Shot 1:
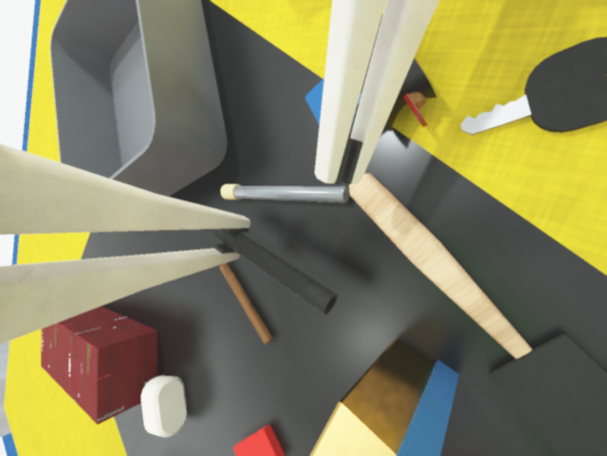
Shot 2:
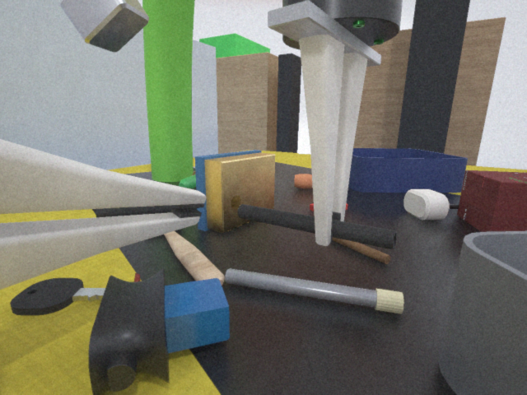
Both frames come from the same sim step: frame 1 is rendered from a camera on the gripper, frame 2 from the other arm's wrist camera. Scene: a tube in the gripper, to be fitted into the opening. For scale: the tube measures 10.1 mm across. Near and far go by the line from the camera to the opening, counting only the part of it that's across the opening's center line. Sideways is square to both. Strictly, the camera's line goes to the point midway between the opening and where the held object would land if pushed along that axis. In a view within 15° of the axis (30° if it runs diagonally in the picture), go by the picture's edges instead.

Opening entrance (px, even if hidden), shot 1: [362, 385]
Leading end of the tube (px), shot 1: [331, 304]
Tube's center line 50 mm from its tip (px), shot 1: [252, 251]
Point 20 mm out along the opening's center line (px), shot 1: [325, 352]
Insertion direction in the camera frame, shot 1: [0.74, 0.44, -0.51]
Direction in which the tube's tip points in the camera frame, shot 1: [0.77, 0.42, -0.49]
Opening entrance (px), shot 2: [235, 202]
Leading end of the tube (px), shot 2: [242, 211]
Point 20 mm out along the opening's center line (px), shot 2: [255, 206]
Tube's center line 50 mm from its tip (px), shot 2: [305, 223]
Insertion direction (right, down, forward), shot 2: [-0.81, -0.16, 0.57]
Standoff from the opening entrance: 26 mm
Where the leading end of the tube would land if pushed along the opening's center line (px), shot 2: [216, 204]
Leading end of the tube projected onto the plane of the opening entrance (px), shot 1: [384, 344]

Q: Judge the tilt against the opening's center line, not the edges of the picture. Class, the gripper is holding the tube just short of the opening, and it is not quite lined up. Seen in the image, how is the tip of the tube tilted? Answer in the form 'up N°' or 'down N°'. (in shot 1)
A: up 2.5°

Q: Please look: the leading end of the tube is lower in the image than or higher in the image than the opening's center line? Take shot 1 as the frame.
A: Higher

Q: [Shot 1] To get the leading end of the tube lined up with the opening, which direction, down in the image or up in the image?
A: Down

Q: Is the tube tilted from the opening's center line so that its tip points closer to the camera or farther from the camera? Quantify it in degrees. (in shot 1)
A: Farther, 0.7°

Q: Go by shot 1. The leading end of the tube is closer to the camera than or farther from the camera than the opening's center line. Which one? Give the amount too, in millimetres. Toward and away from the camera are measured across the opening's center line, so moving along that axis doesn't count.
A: Closer, 15 mm

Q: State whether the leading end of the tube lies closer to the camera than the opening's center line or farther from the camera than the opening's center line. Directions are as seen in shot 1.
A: Closer

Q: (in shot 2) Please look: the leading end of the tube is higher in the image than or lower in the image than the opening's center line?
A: Lower
